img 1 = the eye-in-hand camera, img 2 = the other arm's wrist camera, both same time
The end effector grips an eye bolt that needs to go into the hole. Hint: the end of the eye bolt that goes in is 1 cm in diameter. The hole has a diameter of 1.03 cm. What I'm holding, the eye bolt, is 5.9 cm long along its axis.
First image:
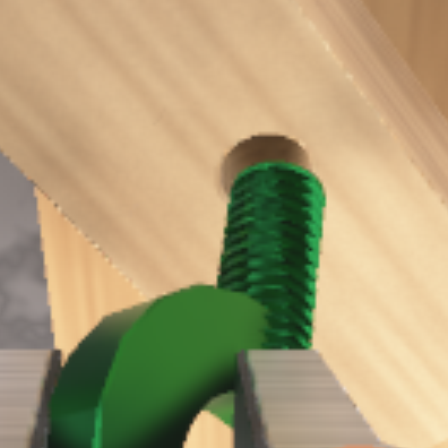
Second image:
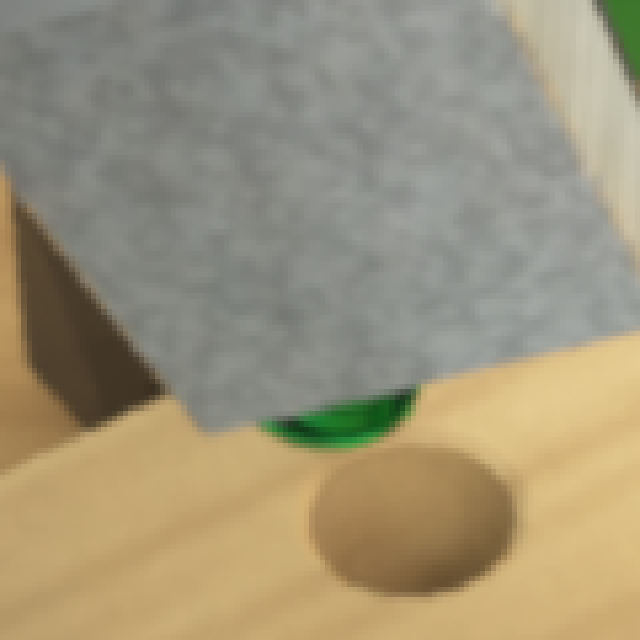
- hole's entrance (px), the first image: (266, 176)
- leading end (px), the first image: (278, 191)
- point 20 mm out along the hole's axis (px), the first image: (282, 286)
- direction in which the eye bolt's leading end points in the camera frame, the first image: [0.16, -0.81, 0.57]
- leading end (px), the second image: (316, 366)
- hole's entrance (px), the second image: (412, 510)
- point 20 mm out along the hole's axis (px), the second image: (395, 196)
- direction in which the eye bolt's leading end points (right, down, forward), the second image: [-0.28, 0.44, 0.85]
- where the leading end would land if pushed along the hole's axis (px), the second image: (328, 503)
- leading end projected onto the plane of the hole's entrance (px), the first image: (271, 144)
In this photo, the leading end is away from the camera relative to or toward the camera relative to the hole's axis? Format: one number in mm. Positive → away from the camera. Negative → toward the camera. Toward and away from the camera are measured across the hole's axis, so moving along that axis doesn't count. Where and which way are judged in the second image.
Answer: 0.8
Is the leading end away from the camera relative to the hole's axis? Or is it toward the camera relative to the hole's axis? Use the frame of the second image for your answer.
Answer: away
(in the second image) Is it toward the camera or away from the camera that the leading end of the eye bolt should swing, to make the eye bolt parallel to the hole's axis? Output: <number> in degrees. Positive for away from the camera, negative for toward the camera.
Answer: -12
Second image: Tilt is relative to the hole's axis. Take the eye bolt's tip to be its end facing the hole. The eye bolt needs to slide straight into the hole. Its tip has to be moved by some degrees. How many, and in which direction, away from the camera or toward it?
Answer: 12 degrees, toward the camera.
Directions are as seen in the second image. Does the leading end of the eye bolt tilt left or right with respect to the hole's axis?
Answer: left
